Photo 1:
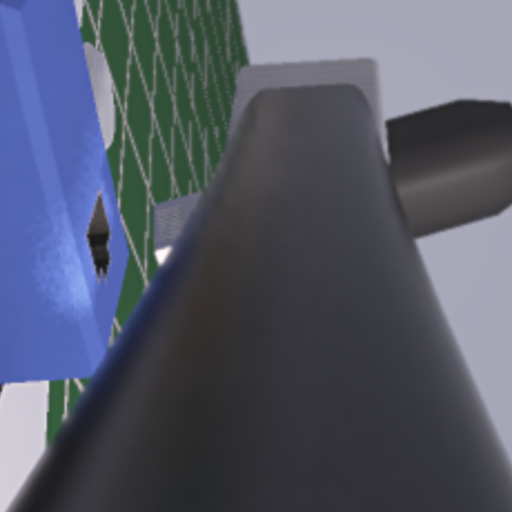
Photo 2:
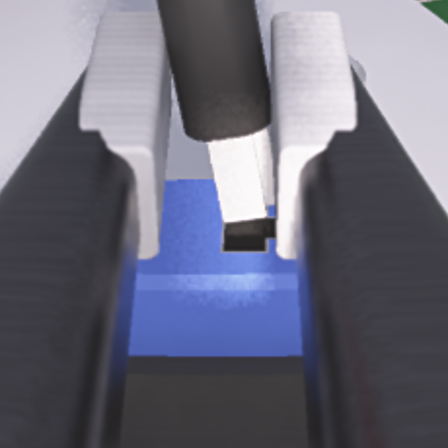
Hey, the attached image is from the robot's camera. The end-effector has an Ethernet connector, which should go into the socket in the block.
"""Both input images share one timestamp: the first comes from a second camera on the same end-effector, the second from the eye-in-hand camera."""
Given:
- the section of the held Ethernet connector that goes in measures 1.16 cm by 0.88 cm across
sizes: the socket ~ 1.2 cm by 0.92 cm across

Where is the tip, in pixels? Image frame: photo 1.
(161, 248)
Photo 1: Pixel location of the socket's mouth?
(98, 234)
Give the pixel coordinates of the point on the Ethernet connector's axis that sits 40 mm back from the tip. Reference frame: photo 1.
(452, 163)
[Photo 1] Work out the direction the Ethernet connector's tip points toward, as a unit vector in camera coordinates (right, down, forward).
[-0.96, 0.28, 0.00]
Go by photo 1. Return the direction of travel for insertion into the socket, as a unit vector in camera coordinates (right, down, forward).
[-0.99, 0.10, 0.03]
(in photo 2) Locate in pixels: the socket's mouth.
(245, 228)
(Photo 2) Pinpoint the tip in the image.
(245, 201)
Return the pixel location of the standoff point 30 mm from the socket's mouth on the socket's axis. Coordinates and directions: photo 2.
(239, 73)
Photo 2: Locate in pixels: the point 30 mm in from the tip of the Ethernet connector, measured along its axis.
(211, 26)
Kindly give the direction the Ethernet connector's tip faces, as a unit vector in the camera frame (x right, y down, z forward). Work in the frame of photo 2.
[0.17, 0.91, 0.39]
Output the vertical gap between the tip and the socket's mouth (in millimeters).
9 mm
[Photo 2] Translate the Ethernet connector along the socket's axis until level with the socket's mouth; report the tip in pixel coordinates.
(247, 245)
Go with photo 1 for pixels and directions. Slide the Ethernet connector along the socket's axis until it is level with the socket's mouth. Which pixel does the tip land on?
(94, 254)
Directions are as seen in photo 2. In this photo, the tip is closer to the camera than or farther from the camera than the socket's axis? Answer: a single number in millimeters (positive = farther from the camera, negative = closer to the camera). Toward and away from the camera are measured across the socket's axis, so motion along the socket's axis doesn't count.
-5
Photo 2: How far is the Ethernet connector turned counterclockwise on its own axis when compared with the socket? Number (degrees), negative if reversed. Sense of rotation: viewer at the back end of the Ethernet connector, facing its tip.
2
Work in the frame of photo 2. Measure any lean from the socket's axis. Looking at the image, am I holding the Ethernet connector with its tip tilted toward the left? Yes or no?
No
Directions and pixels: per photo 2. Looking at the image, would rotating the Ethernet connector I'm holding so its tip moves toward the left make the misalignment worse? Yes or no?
No
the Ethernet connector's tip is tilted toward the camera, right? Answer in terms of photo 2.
yes
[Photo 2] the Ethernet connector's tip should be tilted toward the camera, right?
no
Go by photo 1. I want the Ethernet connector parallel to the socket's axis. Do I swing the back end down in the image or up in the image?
Down
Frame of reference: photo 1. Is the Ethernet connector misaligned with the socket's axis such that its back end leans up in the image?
Yes
